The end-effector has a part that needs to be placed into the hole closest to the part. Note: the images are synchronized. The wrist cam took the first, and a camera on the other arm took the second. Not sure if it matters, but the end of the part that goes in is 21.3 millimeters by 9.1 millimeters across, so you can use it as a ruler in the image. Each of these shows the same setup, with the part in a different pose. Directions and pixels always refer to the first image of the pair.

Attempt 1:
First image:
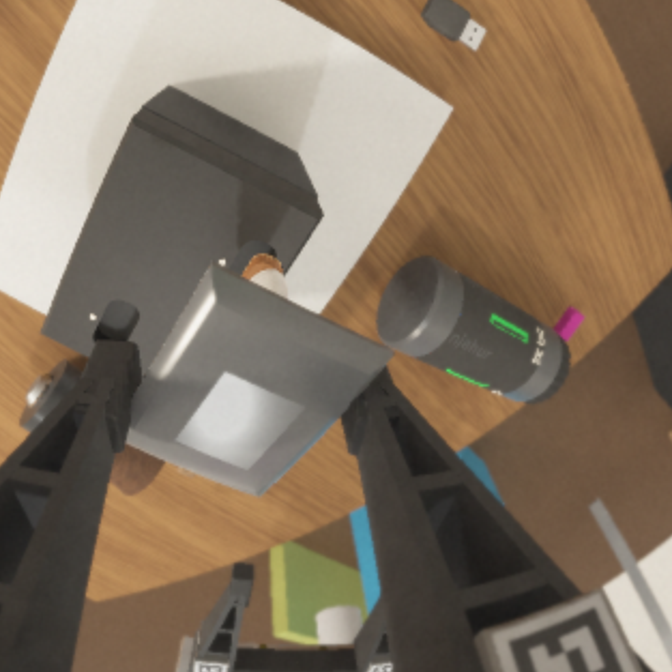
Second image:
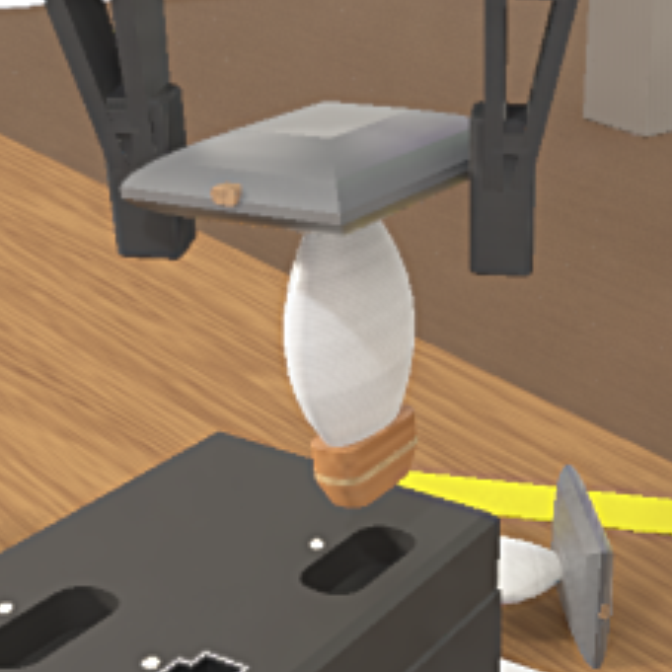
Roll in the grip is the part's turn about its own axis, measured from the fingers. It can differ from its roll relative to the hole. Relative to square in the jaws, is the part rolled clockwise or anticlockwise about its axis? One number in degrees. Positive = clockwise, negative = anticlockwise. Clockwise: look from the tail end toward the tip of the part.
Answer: +28
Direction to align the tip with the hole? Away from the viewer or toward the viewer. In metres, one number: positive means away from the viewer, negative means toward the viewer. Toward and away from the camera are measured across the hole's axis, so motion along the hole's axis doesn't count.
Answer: +0.0046
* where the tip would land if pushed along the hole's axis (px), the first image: x=253, y=260

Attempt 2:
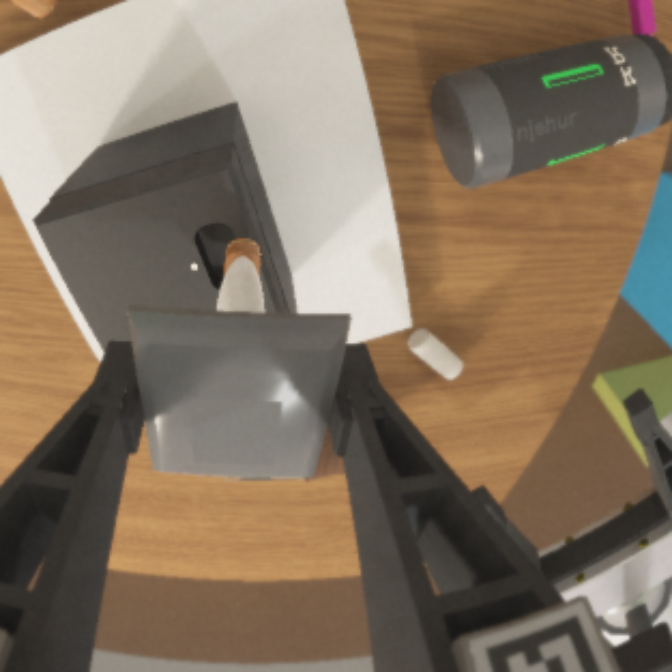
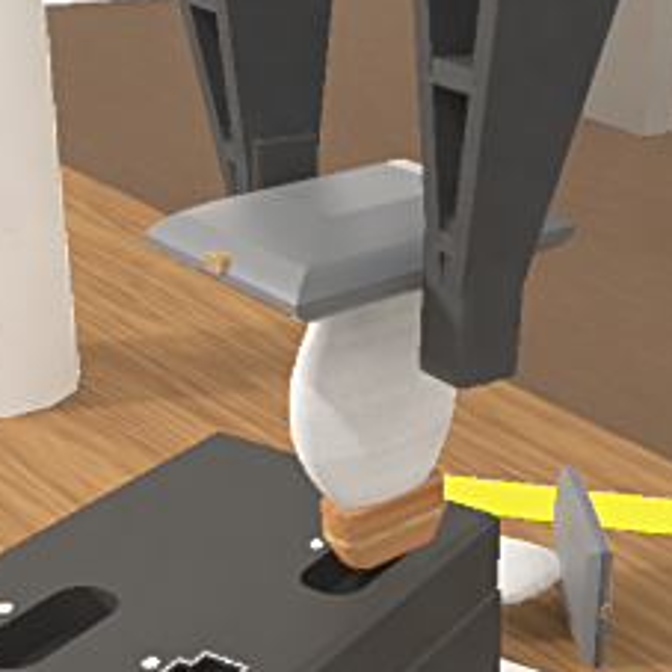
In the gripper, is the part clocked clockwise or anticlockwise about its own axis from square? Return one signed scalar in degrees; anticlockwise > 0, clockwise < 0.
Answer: -1
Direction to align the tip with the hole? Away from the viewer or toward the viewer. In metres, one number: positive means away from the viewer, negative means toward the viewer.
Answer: +0.0017
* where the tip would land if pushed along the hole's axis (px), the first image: x=242, y=255

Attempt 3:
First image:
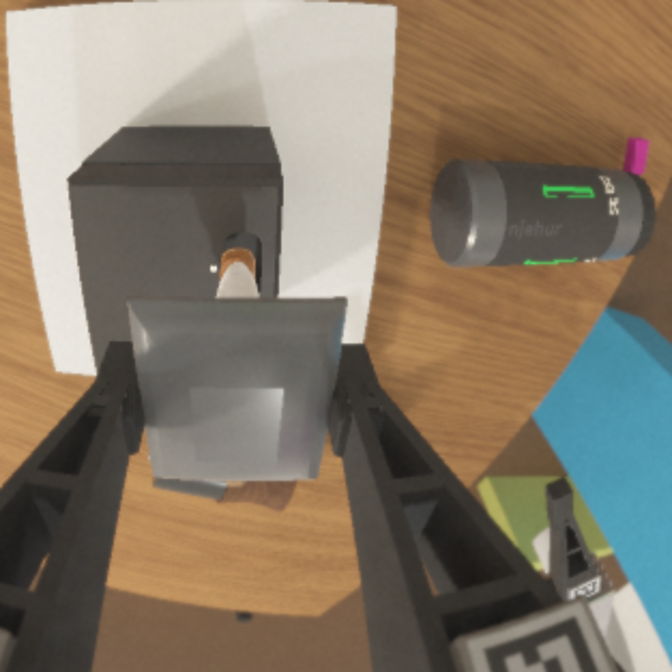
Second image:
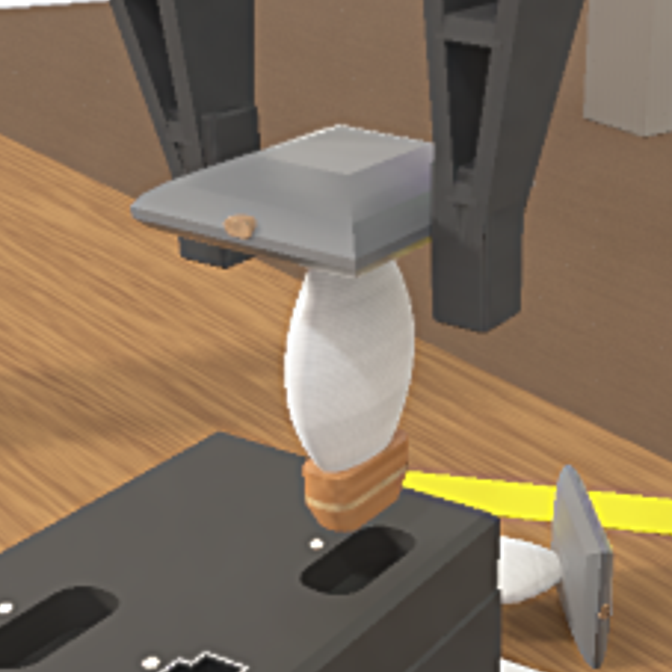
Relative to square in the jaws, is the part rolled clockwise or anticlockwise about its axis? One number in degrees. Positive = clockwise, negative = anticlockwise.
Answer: 0
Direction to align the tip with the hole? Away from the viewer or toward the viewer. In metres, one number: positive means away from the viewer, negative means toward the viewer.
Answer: +0.0025
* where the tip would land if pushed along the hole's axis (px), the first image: x=238, y=261

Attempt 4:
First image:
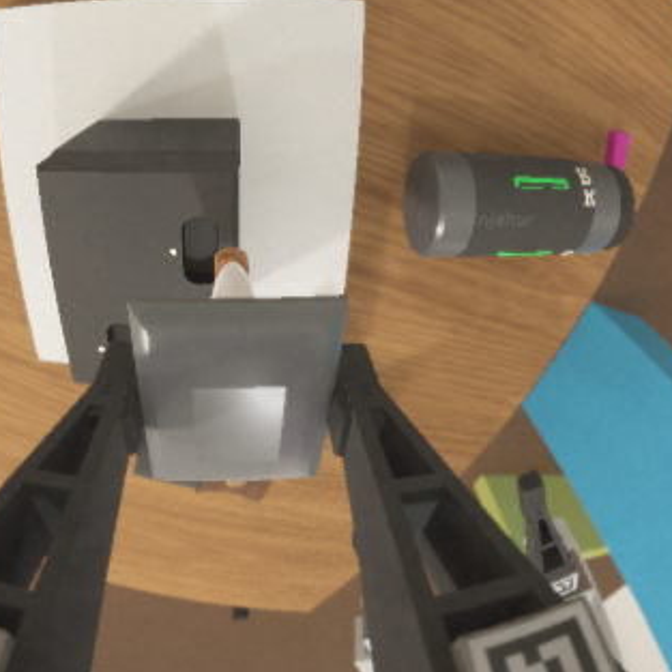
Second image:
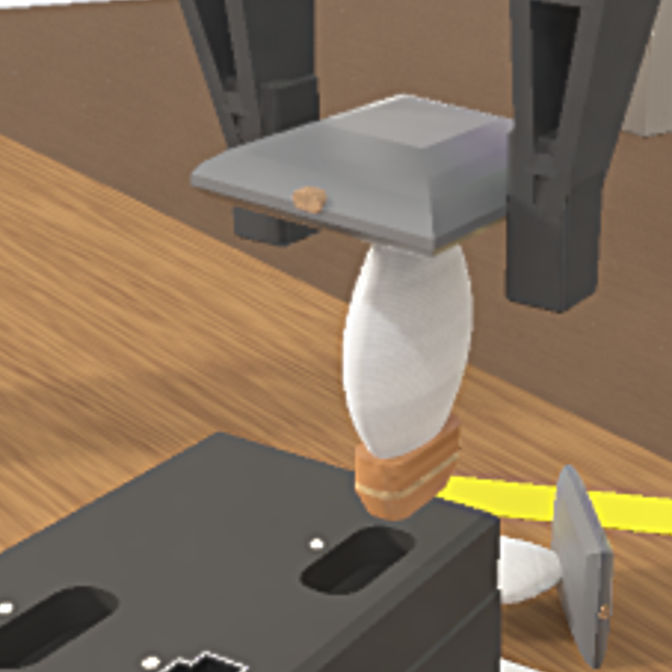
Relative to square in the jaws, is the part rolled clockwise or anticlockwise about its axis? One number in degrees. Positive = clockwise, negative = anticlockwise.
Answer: 0
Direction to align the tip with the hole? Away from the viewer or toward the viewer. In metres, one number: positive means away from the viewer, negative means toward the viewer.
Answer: +0.0014
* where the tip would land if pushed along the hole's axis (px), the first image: x=231, y=251
